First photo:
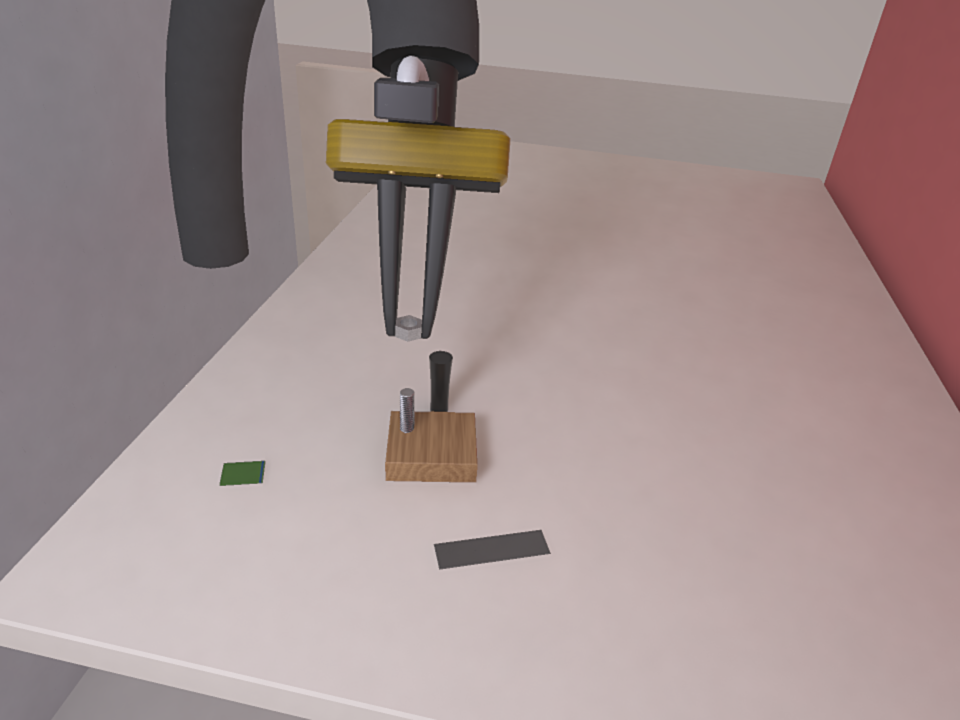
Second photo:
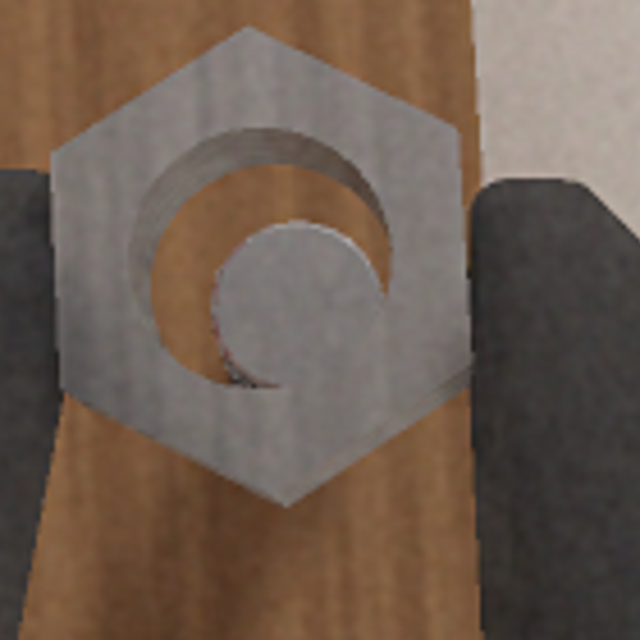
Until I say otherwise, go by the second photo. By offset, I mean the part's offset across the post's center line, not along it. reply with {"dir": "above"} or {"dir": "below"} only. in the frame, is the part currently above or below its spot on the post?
{"dir": "below"}

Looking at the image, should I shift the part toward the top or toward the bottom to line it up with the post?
Shift it toward the top of the image.

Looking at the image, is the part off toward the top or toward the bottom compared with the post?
It's off toward the bottom of the image.
